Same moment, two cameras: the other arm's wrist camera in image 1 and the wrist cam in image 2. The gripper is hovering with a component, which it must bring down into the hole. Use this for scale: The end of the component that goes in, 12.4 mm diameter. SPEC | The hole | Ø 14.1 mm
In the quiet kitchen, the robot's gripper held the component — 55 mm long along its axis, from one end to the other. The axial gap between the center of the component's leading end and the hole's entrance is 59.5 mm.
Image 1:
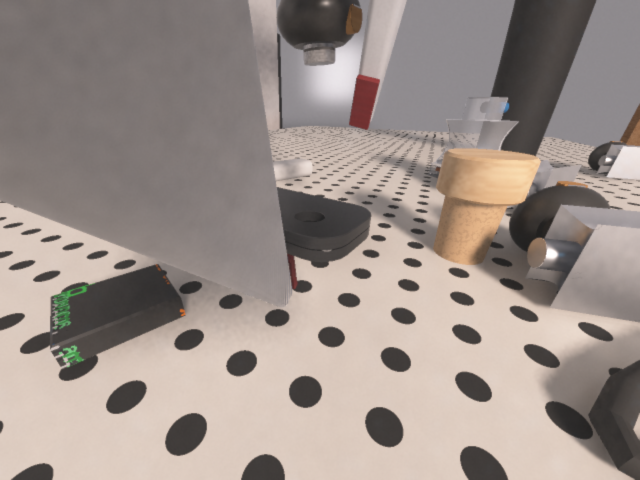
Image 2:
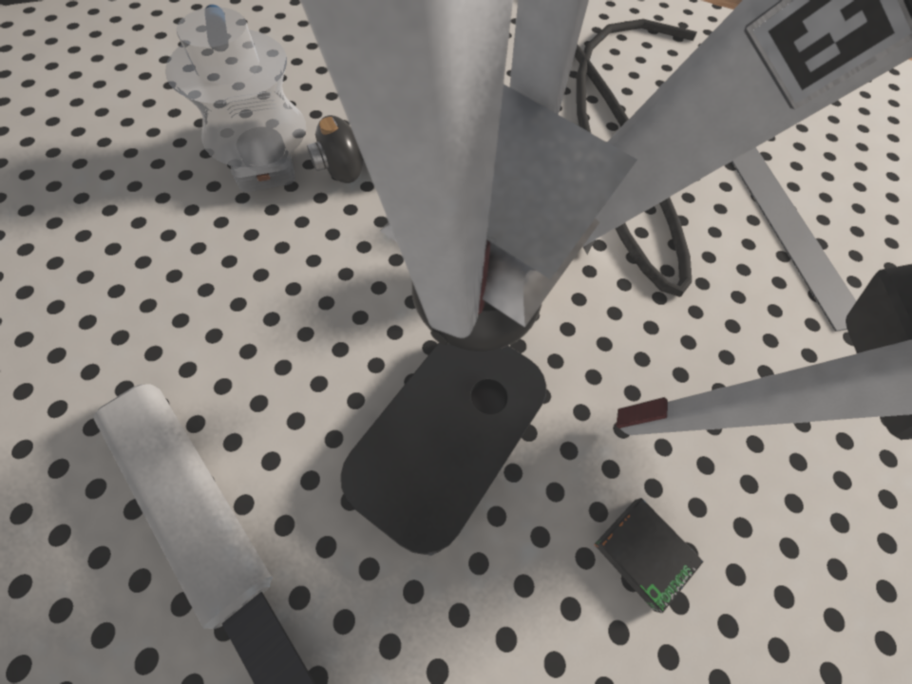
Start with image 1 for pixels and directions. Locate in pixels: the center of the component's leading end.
[319, 63]
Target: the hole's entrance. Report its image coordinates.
[309, 216]
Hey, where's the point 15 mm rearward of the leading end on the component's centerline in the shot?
[318, 14]
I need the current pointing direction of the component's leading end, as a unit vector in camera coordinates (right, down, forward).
[0.04, 0.87, 0.49]
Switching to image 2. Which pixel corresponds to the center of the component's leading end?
[471, 313]
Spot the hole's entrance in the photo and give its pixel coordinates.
[489, 396]
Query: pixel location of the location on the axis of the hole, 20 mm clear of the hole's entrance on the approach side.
[495, 377]
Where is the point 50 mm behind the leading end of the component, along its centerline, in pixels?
[503, 183]
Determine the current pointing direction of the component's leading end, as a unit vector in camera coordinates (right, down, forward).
[-0.08, 0.38, 0.92]
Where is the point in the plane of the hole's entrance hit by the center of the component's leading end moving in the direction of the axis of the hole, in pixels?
[459, 389]
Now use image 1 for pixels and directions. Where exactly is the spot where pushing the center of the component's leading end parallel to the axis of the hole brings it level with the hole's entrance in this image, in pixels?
[314, 207]
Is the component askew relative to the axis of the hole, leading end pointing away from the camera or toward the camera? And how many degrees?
away, 2°
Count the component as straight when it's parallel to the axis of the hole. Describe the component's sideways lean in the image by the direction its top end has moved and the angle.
Left, 4°
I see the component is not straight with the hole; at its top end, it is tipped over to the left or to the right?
It is tipped to the left.
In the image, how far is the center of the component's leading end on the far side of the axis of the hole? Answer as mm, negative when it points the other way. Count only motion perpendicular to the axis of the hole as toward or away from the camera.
+11.4
